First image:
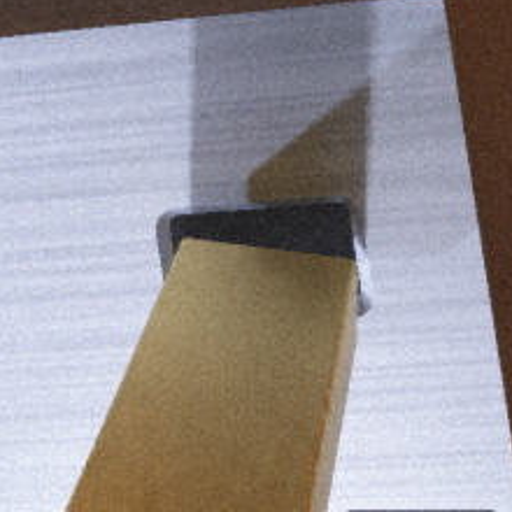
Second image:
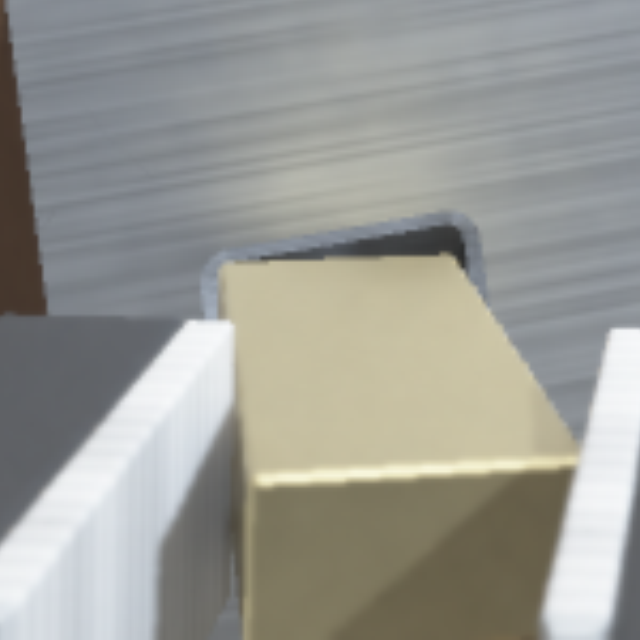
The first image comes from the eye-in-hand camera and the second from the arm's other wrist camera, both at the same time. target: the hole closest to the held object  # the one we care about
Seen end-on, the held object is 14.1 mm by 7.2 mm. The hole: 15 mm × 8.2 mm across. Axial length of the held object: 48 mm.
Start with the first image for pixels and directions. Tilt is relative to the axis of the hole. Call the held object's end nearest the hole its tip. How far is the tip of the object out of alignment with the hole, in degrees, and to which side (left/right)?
5 degrees, right

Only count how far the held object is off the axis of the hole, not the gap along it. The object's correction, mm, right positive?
-0.7 mm

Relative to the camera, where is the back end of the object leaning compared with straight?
Away from the camera

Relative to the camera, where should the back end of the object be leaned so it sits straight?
Toward the camera

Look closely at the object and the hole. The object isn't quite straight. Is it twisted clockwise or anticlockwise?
clockwise

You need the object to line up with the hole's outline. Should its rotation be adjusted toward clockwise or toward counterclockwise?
It should be adjusted toward counterclockwise.

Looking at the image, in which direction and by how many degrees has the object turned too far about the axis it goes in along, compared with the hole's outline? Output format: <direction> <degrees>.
clockwise 9
